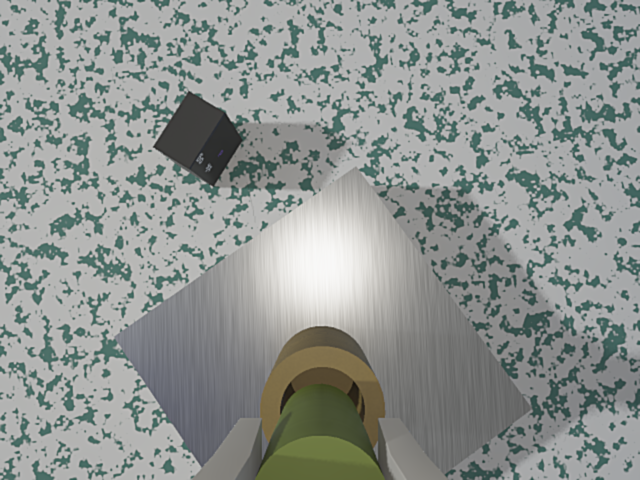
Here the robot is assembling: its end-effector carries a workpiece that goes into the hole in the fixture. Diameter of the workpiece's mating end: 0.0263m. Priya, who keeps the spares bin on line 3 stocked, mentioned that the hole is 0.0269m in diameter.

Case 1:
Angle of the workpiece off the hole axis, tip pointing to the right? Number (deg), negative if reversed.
0
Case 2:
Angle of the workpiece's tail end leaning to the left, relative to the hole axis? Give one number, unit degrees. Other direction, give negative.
0
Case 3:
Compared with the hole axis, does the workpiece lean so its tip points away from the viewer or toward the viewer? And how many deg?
0 degrees
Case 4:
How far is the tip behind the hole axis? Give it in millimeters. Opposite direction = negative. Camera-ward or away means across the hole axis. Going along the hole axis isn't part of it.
1.9
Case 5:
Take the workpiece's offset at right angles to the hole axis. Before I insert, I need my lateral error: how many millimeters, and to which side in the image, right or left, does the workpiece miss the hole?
0.8 mm, left
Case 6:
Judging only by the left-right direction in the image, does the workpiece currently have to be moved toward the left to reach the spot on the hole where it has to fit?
No
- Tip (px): (319, 423)
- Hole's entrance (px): (322, 410)
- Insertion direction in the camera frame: [0.00, 0.06, 1.00]
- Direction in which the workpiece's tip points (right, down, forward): [0.00, 0.06, 1.00]
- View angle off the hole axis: 19 degrees
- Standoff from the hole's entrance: 6.1 mm
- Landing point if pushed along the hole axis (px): (319, 416)
